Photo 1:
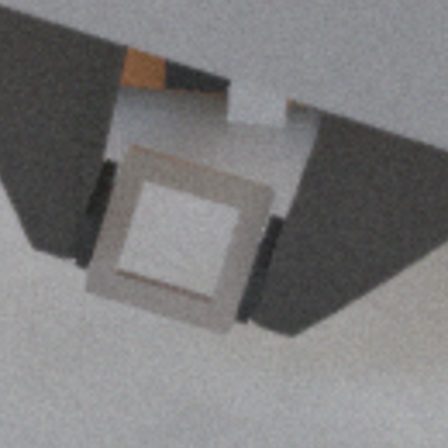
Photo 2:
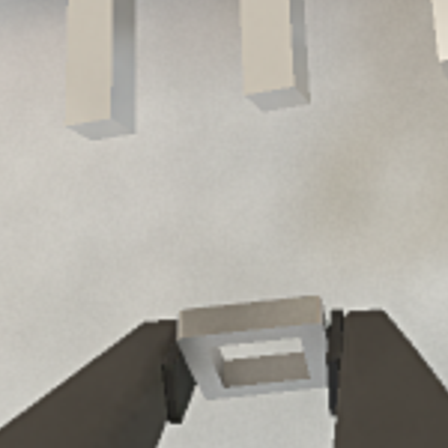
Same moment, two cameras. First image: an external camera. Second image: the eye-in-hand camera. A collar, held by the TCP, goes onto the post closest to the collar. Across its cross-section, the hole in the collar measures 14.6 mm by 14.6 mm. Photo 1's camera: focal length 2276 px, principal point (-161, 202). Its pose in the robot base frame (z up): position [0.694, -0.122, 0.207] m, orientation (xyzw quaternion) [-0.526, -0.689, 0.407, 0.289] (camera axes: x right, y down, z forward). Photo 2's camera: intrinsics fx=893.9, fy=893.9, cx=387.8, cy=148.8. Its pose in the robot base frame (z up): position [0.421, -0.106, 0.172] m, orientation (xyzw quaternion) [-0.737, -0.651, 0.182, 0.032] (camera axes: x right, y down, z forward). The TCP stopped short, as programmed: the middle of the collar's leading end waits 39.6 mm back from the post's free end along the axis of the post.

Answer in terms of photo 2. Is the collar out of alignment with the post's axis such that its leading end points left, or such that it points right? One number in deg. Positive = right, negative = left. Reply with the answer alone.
1

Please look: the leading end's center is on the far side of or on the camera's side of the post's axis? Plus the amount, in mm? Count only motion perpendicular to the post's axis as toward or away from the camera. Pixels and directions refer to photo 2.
5 mm to the far side

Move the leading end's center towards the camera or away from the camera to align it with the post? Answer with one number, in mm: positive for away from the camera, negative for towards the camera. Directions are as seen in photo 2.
-5

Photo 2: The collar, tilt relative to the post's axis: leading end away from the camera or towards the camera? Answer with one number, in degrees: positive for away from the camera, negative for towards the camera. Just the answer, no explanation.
22

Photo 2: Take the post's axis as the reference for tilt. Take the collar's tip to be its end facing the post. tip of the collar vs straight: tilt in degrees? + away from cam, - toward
+22°

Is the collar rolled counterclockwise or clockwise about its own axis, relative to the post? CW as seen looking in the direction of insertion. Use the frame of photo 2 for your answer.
clockwise

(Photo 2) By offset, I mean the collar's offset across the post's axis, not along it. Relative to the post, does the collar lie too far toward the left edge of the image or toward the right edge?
It lies too far toward the left edge.

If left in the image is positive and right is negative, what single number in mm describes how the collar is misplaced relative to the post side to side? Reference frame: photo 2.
+5 mm
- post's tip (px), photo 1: (257, 99)
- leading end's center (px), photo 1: (178, 236)
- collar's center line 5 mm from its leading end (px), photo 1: (177, 242)
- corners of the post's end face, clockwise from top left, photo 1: (230, 71), (287, 77), (283, 127), (227, 121)
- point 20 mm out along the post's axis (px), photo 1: (240, 158)
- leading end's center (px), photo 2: (260, 335)
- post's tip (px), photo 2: (277, 99)
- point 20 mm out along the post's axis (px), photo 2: (283, 210)
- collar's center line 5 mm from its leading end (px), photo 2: (260, 362)
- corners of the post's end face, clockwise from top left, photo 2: (243, 95), (294, 86), (310, 104), (262, 112)
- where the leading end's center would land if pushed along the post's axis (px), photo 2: (250, 112)
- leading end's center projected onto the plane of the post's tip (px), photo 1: (216, 114)

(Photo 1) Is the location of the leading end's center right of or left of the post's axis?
left

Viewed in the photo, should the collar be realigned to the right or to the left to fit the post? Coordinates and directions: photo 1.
Right
